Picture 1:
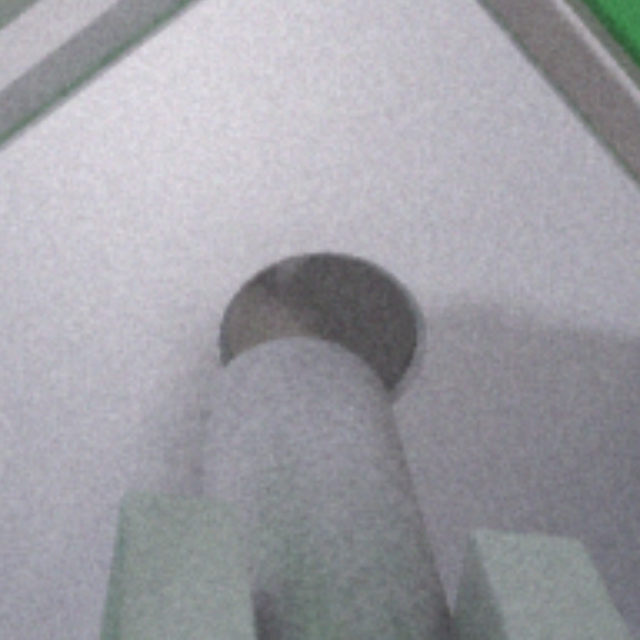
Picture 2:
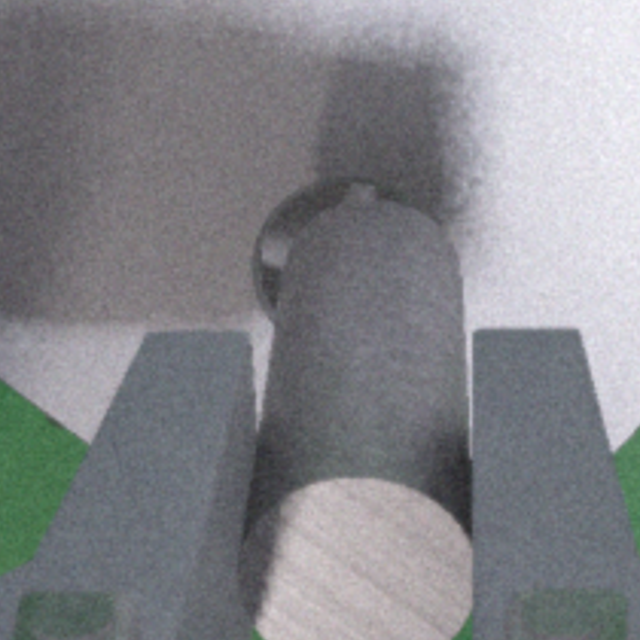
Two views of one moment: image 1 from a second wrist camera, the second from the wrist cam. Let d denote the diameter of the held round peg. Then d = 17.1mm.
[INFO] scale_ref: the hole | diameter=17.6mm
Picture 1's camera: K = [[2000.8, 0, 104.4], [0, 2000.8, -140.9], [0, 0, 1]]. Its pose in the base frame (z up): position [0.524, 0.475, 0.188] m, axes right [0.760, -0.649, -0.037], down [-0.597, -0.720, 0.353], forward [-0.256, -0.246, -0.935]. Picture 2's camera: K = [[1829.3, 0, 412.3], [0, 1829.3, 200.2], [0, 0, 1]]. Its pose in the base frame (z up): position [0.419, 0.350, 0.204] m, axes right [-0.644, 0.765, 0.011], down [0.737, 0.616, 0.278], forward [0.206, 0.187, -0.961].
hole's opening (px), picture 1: (322, 342)
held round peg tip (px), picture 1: (296, 426)
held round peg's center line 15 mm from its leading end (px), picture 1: (313, 518)
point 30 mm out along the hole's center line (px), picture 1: (347, 562)
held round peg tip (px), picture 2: (372, 281)
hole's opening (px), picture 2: (347, 269)
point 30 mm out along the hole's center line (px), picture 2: (339, 380)
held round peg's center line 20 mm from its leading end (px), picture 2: (367, 388)
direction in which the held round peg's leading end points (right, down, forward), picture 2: [0.00, -0.41, 0.91]
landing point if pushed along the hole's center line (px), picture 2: (373, 248)
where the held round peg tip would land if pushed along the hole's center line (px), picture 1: (290, 357)

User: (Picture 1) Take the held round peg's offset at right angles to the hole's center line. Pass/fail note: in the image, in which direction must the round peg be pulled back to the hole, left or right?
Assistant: Right

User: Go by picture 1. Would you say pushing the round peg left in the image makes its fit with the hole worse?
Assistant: Yes

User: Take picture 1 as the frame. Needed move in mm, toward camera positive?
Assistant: 1.4 mm

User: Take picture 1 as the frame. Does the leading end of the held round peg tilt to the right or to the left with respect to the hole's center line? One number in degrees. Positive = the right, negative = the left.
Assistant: -3

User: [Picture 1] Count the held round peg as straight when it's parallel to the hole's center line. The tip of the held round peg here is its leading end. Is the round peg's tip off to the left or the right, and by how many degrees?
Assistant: The left, 3°

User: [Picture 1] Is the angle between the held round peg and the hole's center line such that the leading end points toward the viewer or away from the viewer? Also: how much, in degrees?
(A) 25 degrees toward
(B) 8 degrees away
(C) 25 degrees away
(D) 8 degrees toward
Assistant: B

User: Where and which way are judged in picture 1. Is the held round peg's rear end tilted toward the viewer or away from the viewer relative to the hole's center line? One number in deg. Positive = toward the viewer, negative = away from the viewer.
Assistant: 8
